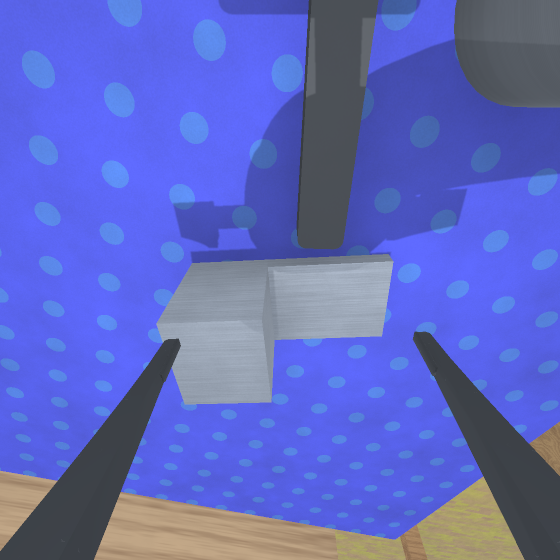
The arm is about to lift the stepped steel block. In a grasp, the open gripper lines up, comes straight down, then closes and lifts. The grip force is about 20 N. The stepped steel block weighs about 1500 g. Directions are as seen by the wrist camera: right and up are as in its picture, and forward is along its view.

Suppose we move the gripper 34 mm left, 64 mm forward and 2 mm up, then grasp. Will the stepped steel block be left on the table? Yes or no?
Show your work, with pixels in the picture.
Open fingertips: [160, 316] and [308, 312]
Their height above the table: 17 mm
Way in: clear.
The fingers overlap it by 41 mm from their tips.
Width at the pads: 47 mm
Once gripped, the pads press on it head-on.
Weight: about 1500 g
Center of mass: [250, 321], 14 mm horizontally from the middle of where it's gripped
The pads can hold that.
Answer: No
